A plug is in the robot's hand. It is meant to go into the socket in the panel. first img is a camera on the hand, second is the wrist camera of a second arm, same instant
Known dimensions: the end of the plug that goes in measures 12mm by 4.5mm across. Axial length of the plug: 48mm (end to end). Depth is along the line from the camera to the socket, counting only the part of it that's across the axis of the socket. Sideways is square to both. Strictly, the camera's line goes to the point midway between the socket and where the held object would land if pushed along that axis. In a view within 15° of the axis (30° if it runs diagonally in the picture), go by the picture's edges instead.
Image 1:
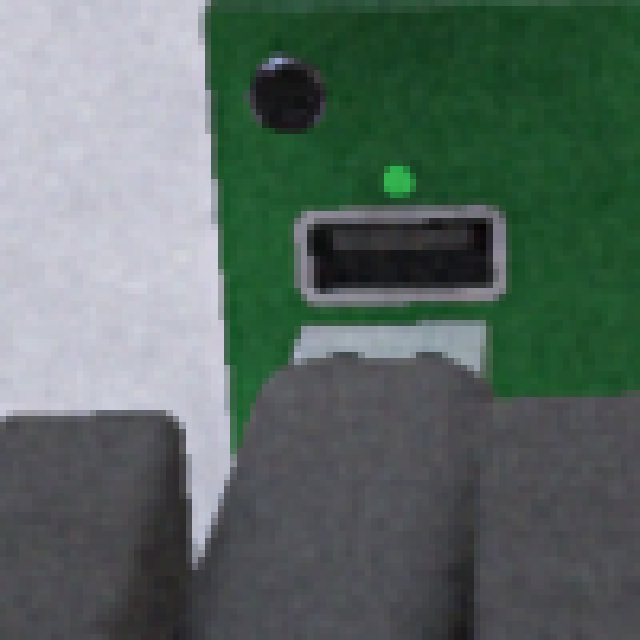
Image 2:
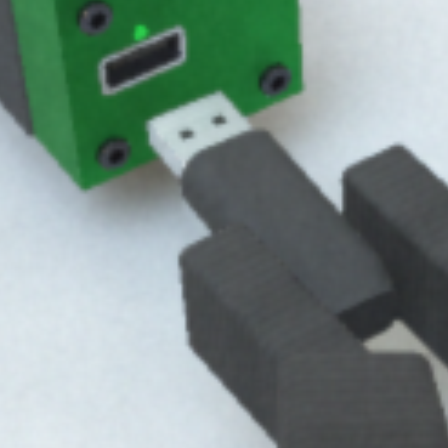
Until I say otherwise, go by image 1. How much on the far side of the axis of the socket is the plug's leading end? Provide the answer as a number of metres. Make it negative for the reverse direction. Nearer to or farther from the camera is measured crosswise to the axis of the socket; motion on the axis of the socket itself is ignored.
0.0030
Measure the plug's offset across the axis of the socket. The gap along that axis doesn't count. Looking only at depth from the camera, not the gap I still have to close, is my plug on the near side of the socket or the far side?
It's on the far side.
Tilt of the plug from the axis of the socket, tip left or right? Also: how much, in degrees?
Right, 2.3 degrees
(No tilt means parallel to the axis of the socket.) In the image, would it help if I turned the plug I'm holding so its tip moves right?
No
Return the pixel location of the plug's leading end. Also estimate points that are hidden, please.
(396, 355)
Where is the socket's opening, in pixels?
(401, 255)
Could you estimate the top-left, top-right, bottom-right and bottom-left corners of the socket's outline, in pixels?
(306, 221), (492, 217), (495, 288), (311, 293)
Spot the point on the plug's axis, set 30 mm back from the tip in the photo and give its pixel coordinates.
(346, 567)
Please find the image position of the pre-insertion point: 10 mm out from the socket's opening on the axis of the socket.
(394, 306)
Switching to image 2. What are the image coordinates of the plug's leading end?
(184, 116)
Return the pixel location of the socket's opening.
(143, 60)
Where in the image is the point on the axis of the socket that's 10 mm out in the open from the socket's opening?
(178, 96)
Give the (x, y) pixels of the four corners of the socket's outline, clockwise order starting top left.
(103, 63), (179, 30), (181, 58), (107, 90)
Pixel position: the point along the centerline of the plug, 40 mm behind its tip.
(330, 287)
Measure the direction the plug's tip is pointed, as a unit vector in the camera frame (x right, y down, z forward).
[-0.50, -0.59, 0.63]
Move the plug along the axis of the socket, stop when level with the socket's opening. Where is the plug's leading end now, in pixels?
(145, 76)
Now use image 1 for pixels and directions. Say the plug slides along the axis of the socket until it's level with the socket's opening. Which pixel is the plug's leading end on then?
(404, 296)
